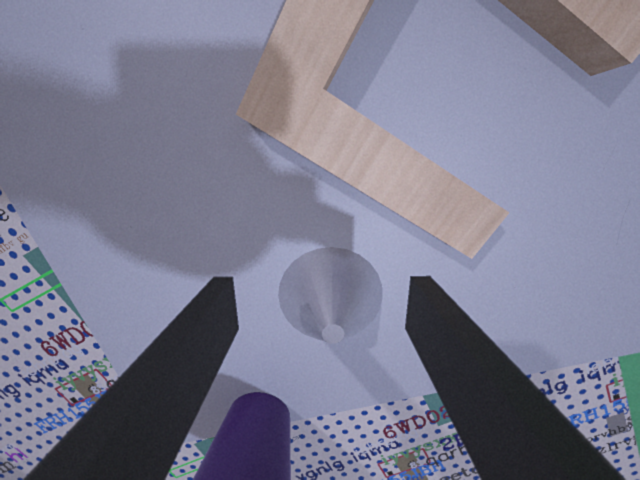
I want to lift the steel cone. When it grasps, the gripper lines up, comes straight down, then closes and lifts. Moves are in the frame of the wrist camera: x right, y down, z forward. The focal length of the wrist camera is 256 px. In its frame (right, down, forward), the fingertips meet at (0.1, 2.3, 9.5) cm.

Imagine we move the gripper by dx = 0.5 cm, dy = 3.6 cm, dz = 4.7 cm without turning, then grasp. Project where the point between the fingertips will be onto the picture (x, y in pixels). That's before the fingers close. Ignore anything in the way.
(329, 346)

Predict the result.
It slips out of the fingers as they lift.
